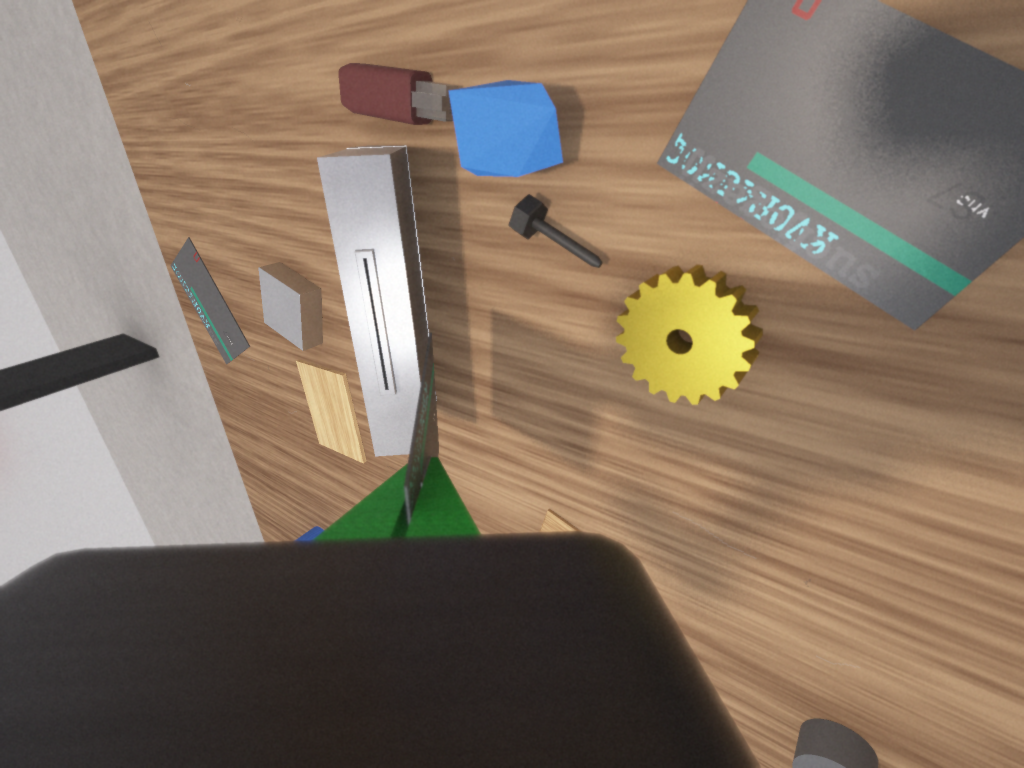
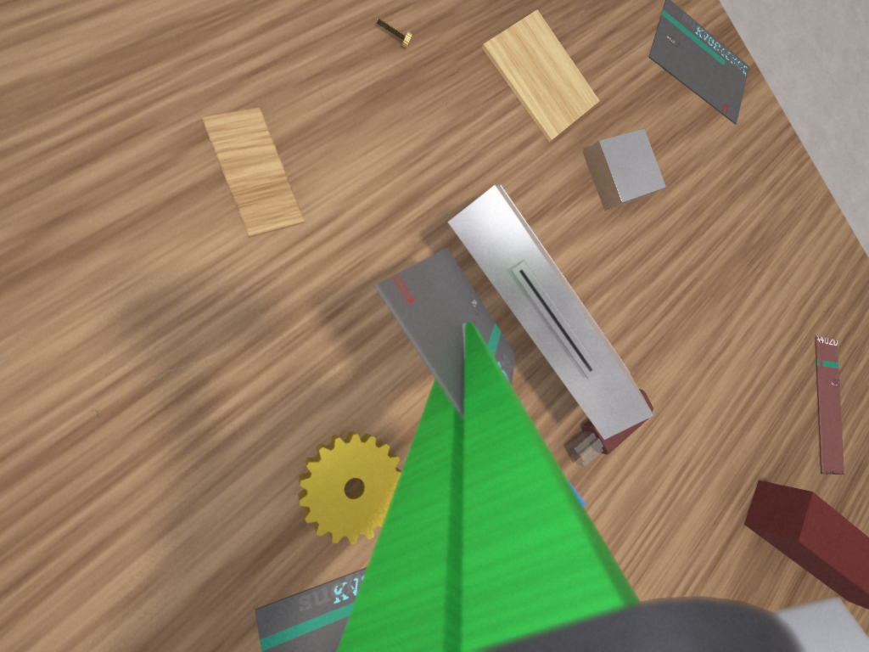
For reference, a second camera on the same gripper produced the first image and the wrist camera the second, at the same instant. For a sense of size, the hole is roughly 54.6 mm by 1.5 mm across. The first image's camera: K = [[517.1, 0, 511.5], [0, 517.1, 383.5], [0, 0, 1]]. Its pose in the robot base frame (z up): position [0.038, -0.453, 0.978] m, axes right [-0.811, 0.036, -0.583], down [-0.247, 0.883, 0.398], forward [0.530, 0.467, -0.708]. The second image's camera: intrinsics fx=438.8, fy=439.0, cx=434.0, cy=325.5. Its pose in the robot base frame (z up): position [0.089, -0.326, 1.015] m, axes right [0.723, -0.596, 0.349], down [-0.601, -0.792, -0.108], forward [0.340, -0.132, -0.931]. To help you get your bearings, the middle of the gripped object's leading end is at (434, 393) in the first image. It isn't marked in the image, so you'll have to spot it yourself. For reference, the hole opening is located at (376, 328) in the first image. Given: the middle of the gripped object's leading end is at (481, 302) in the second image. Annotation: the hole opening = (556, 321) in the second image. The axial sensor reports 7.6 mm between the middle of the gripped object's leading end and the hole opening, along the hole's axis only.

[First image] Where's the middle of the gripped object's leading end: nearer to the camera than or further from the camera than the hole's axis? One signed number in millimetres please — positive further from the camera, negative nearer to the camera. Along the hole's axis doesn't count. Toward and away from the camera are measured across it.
18
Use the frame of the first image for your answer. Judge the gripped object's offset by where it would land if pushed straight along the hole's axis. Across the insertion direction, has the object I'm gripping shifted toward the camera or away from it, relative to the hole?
It has shifted away from the camera.
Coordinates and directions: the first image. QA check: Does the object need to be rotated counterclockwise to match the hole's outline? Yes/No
Yes
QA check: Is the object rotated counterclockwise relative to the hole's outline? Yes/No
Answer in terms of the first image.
No
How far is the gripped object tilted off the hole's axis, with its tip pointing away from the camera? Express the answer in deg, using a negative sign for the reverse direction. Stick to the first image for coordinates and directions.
-2
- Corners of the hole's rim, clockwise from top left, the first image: (363, 260), (367, 260), (388, 388), (384, 388)
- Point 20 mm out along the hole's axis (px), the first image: (367, 349)
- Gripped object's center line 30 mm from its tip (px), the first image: (429, 438)
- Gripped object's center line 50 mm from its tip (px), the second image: (462, 336)
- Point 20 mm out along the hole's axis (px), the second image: (560, 336)
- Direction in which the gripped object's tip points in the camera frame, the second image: [0.22, -0.27, 0.94]
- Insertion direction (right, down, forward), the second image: [0.19, -0.30, 0.93]
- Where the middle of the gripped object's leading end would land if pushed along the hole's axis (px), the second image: (482, 298)
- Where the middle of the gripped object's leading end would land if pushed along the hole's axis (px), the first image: (435, 385)
